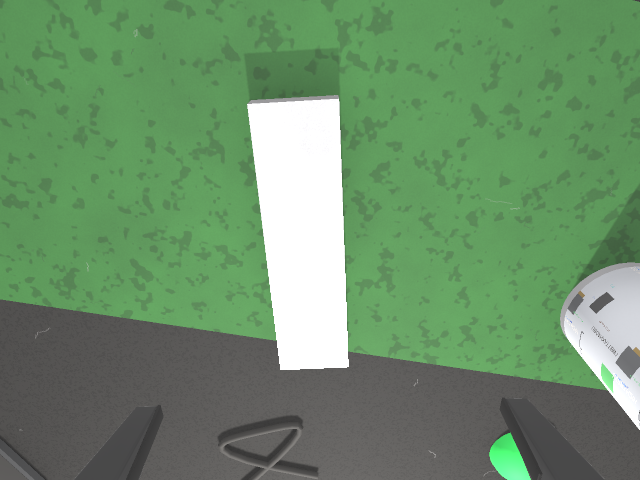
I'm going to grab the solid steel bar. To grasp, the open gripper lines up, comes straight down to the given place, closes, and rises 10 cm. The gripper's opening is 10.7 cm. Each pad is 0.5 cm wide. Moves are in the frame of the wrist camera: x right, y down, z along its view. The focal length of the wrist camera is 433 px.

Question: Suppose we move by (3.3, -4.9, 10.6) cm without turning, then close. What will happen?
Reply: A finger hits the solid steel bar on the way in.

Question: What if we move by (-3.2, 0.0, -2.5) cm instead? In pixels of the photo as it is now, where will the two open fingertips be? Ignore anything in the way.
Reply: (4, 448) and (417, 440)
